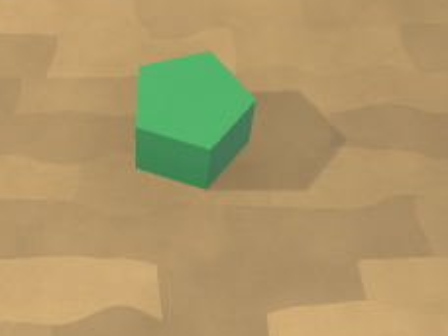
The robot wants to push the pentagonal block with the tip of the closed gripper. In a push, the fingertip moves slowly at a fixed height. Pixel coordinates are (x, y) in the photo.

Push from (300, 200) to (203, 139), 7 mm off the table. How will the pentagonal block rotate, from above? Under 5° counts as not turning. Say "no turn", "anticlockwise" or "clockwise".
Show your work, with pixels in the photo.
In the photo, it goes mostly left.
The center of mass is at (188, 119). Projected to the push's height, it's at (188, 128).
The push's line passes through the center of mass.
Pushing left, through the center of mass, slides it with almost no turn.
Answer: no turn
